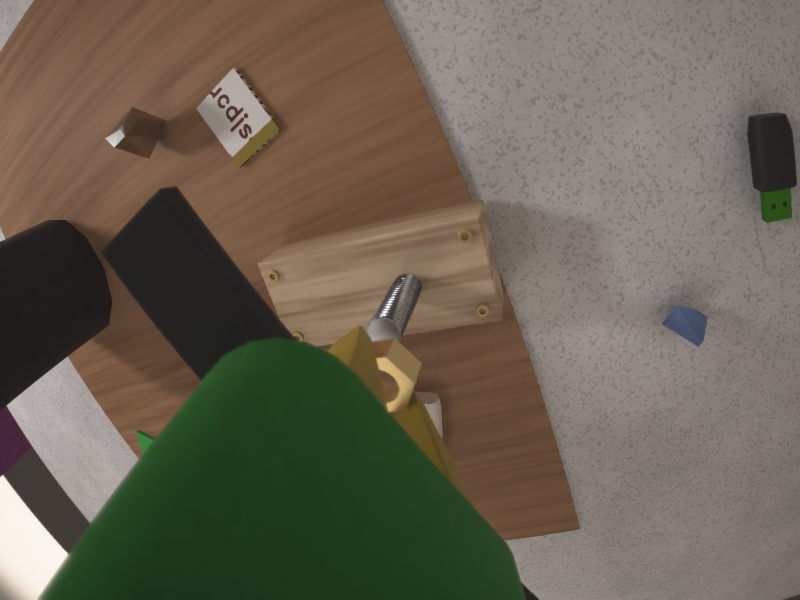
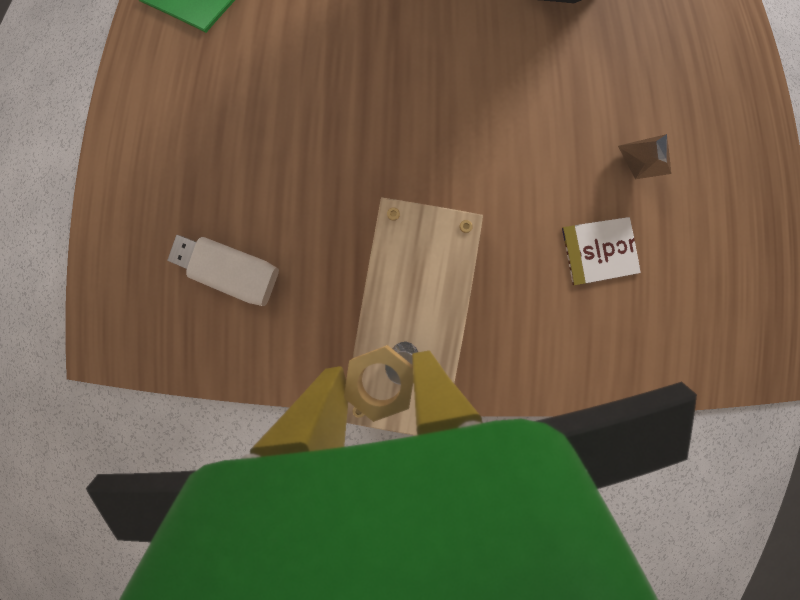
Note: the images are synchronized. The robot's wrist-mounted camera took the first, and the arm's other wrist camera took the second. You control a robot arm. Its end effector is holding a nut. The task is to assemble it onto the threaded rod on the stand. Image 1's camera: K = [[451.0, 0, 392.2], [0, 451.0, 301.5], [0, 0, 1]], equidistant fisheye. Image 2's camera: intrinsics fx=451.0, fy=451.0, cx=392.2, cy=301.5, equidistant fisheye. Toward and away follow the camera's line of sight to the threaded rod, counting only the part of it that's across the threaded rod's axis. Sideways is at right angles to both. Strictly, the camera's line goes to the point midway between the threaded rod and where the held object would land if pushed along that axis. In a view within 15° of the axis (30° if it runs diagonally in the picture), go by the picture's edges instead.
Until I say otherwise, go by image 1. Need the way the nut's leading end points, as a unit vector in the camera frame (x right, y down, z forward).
[0.26, -0.46, 0.85]
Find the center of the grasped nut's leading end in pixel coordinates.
(388, 366)
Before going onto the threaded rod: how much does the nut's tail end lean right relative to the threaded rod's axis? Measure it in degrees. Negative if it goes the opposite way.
-0.6
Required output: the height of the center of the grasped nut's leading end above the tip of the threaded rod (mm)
10
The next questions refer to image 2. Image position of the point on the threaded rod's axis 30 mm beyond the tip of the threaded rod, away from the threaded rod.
(398, 387)
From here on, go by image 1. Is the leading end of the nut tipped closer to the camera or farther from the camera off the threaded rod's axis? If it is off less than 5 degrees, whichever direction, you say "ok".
ok
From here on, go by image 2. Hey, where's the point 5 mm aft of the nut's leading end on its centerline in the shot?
(380, 382)
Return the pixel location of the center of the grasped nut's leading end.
(382, 380)
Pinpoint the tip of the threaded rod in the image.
(402, 368)
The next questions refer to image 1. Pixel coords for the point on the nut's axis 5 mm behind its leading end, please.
(382, 378)
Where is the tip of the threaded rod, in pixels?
(383, 333)
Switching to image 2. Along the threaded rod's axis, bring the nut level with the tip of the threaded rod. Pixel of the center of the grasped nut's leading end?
(384, 374)
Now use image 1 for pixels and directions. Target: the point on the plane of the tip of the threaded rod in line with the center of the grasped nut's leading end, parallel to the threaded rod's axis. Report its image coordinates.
(397, 346)
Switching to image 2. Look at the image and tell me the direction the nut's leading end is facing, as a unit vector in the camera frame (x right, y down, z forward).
[0.06, 0.04, 1.00]
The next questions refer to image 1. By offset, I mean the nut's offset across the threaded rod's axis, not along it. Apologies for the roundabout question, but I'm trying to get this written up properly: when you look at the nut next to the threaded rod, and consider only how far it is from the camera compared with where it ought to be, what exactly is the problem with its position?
It's too far from the camera
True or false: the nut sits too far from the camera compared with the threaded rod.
True
